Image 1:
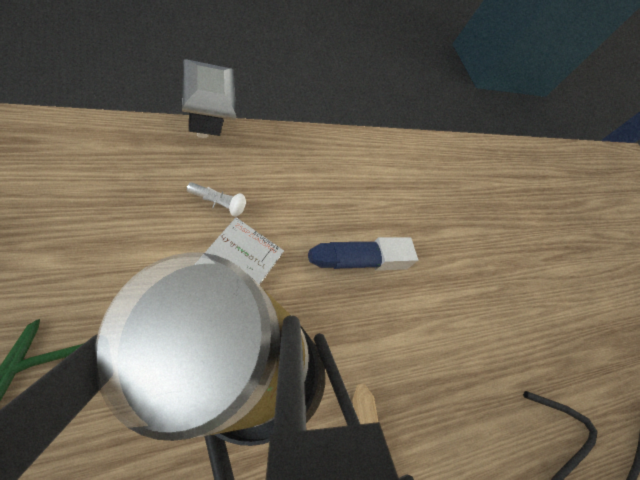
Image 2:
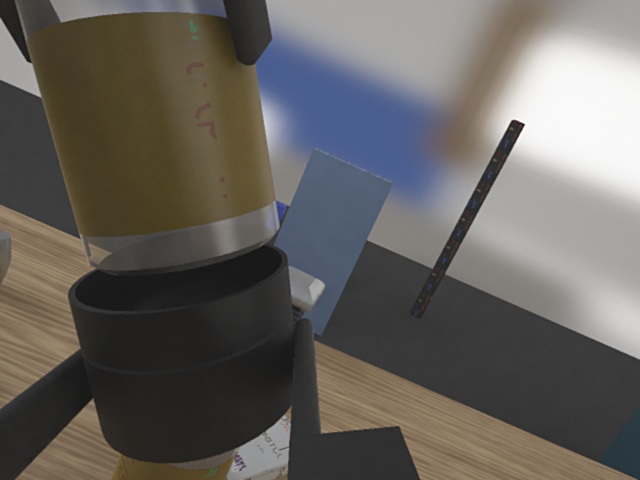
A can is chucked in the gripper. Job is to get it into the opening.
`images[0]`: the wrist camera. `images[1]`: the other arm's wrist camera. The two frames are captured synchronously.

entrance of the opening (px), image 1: [252, 372]
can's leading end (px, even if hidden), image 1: [248, 360]
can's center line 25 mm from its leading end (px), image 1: [227, 353]
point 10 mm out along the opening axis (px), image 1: [246, 370]
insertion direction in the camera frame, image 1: [0.09, 0.36, 0.93]
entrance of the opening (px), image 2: [184, 268]
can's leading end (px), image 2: [190, 245]
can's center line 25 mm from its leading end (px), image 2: [170, 152]
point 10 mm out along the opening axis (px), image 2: [178, 232]
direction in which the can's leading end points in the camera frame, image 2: [0.12, 0.96, 0.26]
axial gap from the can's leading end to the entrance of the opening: 5.1 mm
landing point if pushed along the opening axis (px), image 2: [193, 263]
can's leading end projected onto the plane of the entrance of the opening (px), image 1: [251, 361]
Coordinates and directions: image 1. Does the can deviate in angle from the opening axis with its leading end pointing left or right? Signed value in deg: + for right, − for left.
3
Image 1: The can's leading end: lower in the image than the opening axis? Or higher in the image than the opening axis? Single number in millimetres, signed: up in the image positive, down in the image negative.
4.2
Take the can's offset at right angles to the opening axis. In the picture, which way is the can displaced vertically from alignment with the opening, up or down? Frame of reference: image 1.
Up
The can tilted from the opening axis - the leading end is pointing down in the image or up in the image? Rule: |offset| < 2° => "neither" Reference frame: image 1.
neither
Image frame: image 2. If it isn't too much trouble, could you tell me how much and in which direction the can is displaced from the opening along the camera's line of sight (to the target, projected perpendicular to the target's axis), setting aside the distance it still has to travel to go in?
3.6 mm away from the camera
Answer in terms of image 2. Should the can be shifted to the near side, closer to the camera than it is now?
Yes
